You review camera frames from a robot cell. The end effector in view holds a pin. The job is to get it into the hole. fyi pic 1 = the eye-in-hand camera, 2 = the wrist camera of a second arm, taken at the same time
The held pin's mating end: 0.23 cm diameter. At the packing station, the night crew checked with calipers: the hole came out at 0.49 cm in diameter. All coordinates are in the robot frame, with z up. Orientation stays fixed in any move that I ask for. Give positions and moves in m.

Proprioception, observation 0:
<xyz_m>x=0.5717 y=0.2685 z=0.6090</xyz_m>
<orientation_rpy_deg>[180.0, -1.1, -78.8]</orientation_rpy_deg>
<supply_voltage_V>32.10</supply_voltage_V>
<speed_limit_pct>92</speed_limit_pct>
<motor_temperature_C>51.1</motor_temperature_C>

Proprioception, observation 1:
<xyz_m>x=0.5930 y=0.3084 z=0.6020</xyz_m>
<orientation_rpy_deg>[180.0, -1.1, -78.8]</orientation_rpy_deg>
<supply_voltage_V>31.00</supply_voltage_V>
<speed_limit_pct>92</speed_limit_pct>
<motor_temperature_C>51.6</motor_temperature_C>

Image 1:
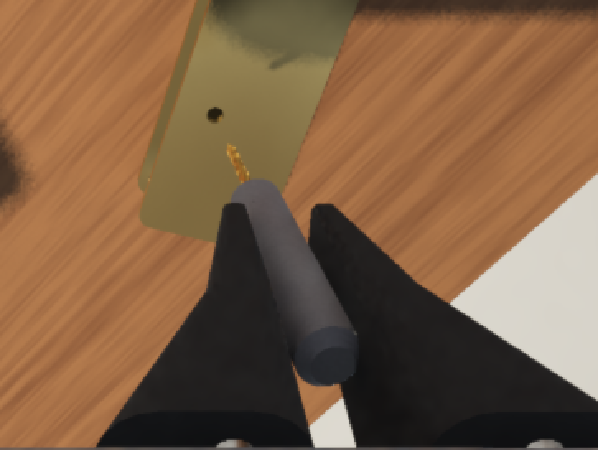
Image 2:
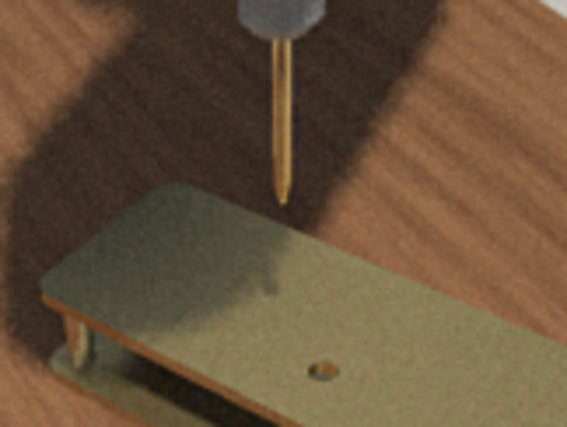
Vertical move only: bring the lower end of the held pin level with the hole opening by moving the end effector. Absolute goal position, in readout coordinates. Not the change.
x=0.5930 y=0.3084 z=0.5726
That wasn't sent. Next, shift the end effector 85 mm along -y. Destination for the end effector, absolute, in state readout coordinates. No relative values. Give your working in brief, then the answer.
Now at x=0.5930 y=0.3084 z=0.6020
Move by x=0.0000 y=-0.0850 z=0.0000
x: 0.5930 + 0.0000 = 0.5930
y: 0.3084 - 0.0850 = 0.2234
z: 0.6020 + 0.0000 = 0.6020
Answer: x=0.5930 y=0.2234 z=0.6020
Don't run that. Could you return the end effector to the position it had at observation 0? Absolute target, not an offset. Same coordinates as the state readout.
x=0.5717 y=0.2685 z=0.6090
